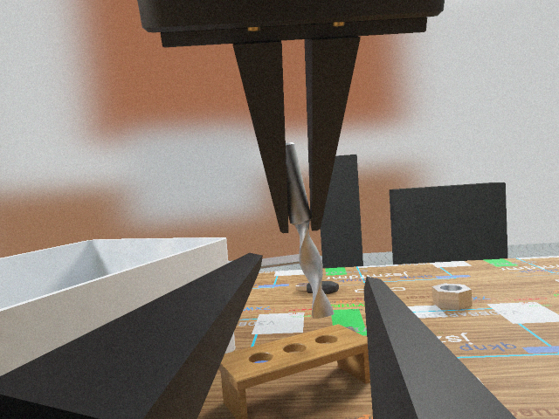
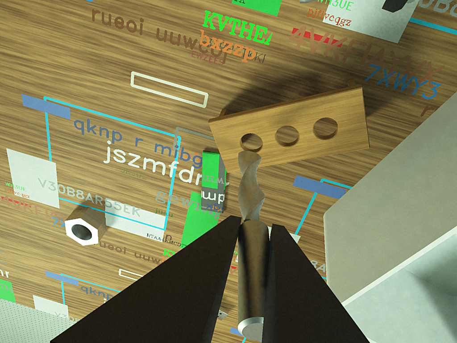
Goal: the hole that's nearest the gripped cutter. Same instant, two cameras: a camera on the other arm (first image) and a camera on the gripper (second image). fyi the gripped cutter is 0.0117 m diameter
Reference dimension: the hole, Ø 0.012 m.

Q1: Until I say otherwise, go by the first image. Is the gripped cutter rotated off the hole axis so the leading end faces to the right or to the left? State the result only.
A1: right
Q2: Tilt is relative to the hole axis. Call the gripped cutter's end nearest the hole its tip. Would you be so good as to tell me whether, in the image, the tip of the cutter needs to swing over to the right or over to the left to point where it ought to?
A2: It needs to swing 9° over to the left.
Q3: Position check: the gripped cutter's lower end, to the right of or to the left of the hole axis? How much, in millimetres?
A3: left, 0.8 mm
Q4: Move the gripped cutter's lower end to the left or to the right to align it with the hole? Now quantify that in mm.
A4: right, 0.8 mm
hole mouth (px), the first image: [326, 339]
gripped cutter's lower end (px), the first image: [323, 315]
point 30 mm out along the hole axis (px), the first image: [322, 284]
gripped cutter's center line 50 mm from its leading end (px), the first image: [301, 224]
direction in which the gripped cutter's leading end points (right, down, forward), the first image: [0.23, 0.97, 0.07]
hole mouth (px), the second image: [251, 143]
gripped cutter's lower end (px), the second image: [249, 155]
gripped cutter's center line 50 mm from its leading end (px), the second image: [253, 227]
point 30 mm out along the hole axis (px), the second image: [242, 175]
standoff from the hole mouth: 13.0 mm
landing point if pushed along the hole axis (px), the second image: [253, 142]
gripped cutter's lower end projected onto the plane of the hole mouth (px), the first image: [324, 339]
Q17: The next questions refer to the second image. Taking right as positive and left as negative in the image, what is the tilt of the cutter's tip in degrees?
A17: -9°
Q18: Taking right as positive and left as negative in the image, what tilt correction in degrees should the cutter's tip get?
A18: 9°
